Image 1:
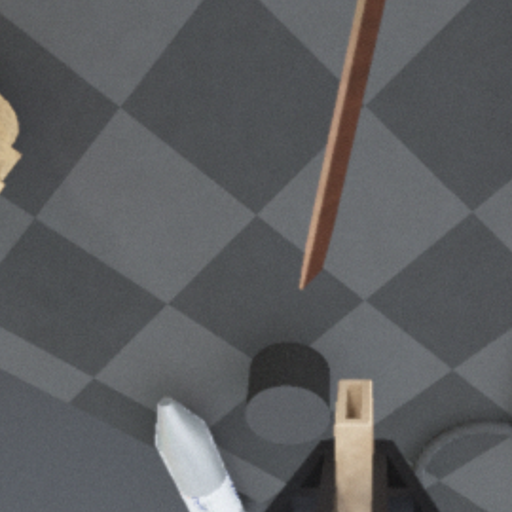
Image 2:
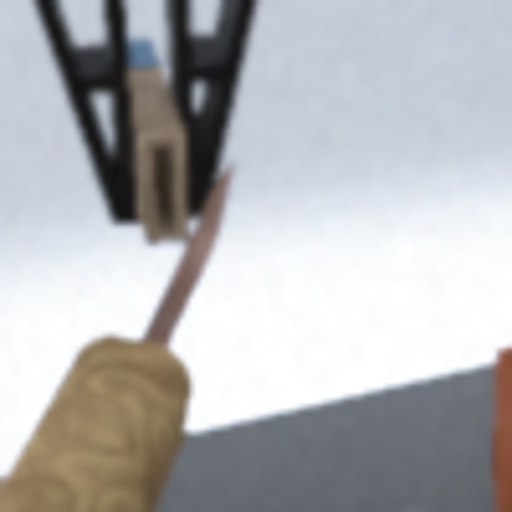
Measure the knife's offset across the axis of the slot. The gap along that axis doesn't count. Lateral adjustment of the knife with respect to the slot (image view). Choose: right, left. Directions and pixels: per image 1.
Right

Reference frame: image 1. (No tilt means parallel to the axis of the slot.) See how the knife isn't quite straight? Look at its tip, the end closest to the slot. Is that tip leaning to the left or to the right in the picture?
Left

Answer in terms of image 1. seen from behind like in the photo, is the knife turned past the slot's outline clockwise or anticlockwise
clockwise

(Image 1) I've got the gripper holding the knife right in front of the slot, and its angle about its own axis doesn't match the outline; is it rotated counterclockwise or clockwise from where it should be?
It's rotated 14° clockwise from where it should be.

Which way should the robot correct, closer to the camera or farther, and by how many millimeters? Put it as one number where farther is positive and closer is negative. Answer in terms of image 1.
+6.0 mm

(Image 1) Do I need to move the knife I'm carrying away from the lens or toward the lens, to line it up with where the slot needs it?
I need to move it away from the lens.
